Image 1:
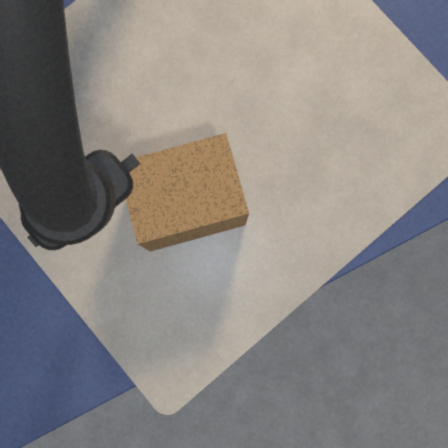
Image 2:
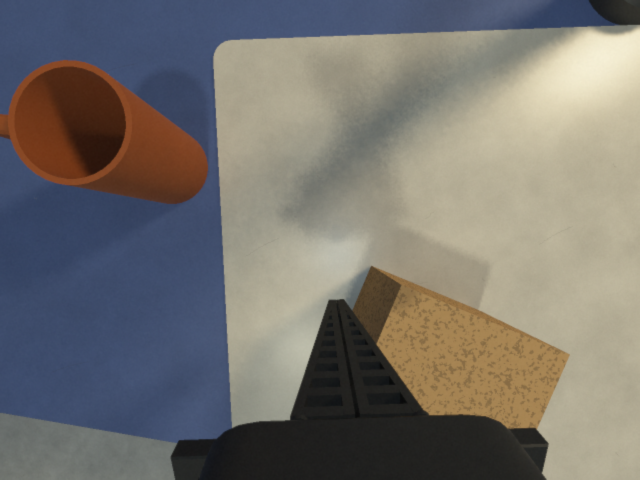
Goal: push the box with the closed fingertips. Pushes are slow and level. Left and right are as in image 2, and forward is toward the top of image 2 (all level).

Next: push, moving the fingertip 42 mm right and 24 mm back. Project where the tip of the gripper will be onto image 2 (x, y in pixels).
(401, 342)

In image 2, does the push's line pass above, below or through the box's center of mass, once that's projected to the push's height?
Through it

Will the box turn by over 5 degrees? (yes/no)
no
